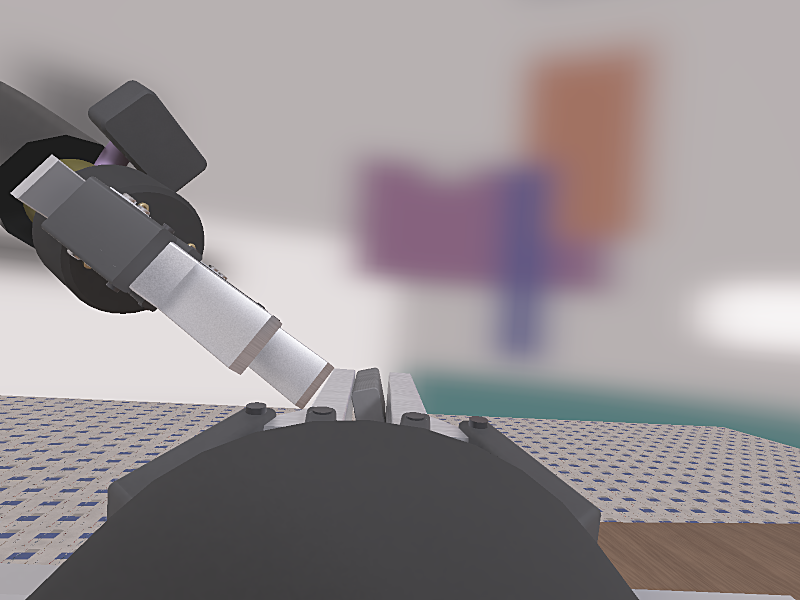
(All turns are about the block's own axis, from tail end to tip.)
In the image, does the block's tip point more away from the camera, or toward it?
Away
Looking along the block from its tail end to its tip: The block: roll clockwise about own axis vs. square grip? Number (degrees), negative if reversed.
-15
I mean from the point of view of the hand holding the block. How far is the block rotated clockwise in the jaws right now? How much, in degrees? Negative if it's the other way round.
-15
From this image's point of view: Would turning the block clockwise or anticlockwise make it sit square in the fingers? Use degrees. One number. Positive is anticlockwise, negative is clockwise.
-15
